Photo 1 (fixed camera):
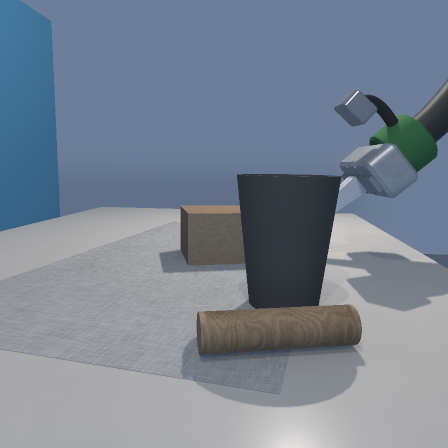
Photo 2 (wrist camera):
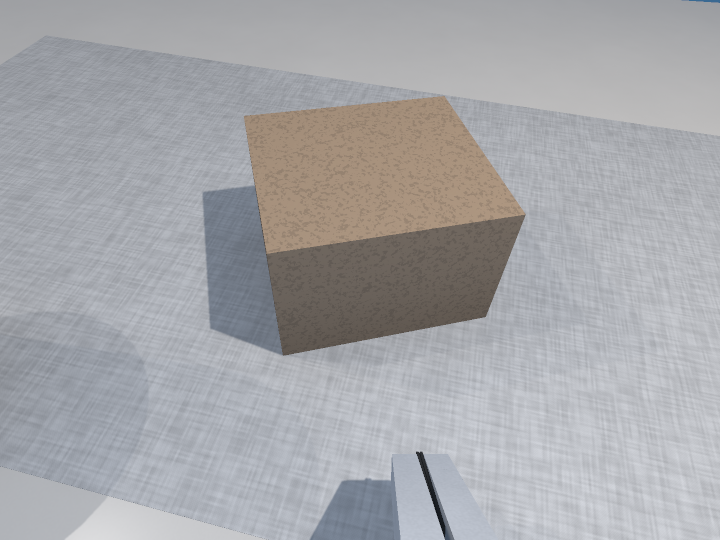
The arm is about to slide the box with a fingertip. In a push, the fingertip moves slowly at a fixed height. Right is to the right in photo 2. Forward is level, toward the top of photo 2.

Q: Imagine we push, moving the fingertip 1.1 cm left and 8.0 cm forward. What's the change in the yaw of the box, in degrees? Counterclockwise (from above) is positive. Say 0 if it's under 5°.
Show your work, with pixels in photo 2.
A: The push goes from (418, 465) to (375, 261).
In photo 2, it goes mostly up.
The center of mass is at (367, 219).
The push's line passes through the center of mass.
Pushing up, through the center of mass, slides it with almost no turn.
Answer: 0

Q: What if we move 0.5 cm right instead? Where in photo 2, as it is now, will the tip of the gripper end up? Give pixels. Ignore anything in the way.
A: (435, 465)

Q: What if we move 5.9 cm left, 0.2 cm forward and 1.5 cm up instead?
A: (205, 434)

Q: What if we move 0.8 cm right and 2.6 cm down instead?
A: (431, 493)
